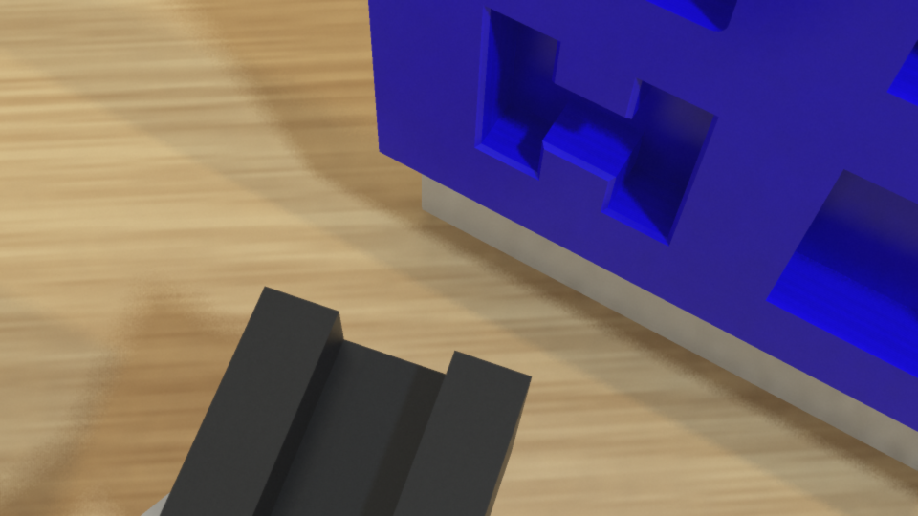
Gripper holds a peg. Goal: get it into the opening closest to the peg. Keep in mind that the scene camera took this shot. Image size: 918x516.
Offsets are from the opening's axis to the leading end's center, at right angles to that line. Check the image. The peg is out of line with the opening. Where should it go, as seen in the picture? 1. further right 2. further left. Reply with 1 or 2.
1
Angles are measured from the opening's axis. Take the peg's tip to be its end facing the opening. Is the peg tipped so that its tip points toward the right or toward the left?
Its tip points toward the left.
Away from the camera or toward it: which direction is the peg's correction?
Away from the camera.
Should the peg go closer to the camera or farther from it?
Farther
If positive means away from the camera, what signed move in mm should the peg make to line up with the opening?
+4.4 mm
